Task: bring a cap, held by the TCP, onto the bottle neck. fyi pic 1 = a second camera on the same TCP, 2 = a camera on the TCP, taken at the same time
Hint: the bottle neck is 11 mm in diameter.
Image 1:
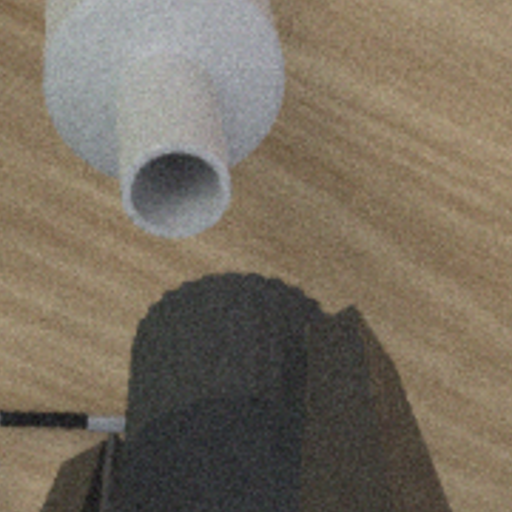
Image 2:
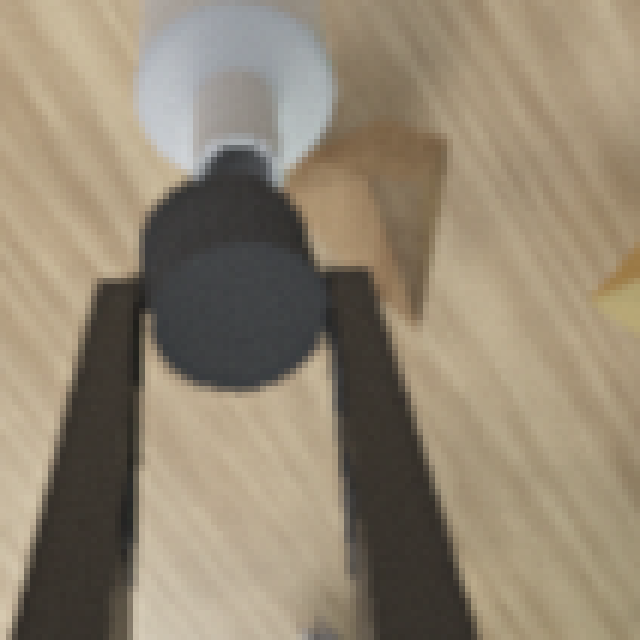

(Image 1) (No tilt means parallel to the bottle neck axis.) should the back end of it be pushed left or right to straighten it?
right

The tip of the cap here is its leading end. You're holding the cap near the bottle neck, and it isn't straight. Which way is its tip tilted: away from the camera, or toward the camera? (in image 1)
toward

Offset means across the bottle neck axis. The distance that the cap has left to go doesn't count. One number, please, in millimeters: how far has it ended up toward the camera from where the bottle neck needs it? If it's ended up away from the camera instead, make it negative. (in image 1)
-3.0 mm

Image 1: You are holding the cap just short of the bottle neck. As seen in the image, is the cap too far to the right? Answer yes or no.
Yes
